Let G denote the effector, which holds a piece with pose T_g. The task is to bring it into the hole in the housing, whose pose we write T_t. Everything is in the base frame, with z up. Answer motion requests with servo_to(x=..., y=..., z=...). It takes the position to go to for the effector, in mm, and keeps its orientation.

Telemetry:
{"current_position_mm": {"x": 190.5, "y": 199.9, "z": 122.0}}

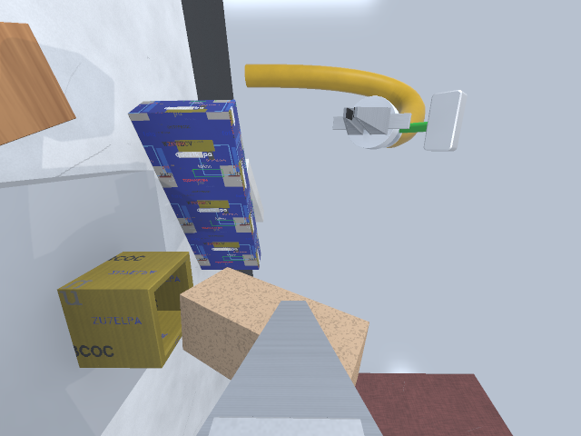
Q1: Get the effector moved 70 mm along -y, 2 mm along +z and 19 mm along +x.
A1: servo_to(x=209.5, y=129.9, z=124.0)
